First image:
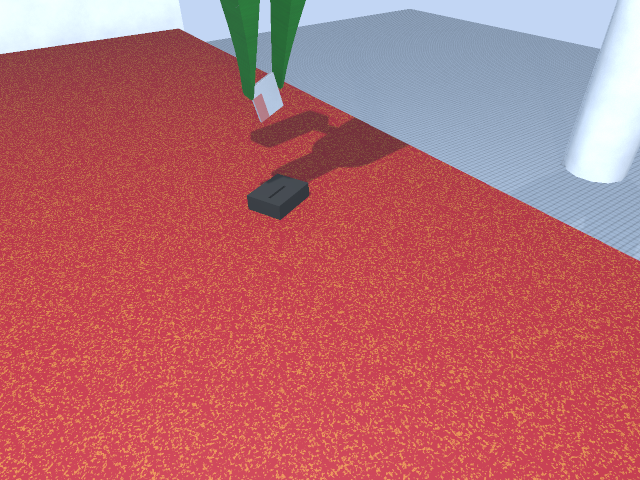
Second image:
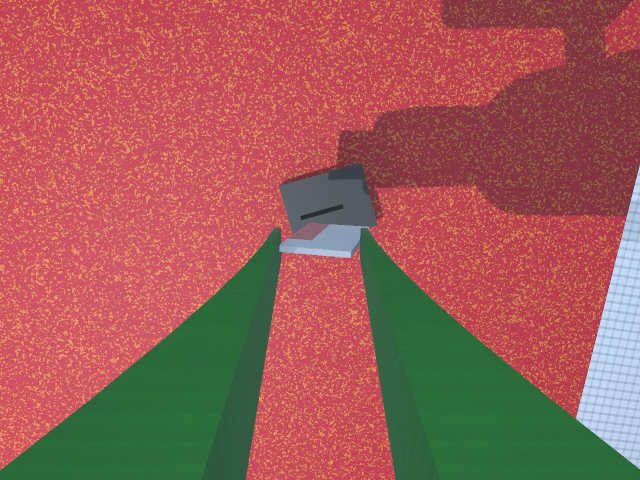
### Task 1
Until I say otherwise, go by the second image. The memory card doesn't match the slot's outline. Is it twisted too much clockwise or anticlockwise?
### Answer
clockwise

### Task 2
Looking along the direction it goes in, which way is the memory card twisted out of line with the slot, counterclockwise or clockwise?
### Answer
It's twisted 16° clockwise out of line.

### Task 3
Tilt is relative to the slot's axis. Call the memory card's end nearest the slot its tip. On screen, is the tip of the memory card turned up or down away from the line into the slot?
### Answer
up

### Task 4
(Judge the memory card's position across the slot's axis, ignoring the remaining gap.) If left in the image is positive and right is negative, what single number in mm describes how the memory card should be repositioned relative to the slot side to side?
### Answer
+1.4 mm

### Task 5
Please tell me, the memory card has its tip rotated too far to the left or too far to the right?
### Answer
Too far to the right.

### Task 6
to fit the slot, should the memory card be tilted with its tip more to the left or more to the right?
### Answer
left
